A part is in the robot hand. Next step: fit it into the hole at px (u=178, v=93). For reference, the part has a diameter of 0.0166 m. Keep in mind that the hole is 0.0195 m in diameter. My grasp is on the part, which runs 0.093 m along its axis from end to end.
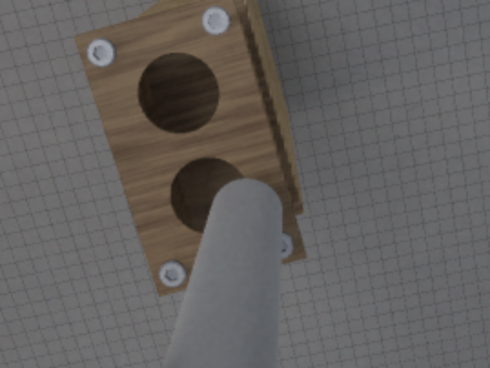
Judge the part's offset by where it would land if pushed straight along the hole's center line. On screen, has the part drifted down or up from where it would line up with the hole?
Down
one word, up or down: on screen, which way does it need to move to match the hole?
up
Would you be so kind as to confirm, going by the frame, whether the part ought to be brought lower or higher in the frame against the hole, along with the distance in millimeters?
Higher, 26.6 mm
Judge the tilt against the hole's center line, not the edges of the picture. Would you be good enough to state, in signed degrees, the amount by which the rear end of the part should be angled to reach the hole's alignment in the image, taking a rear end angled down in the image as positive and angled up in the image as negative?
-7°
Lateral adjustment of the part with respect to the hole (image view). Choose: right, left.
Left
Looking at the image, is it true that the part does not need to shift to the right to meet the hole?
Yes
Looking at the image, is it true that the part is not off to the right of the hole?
No
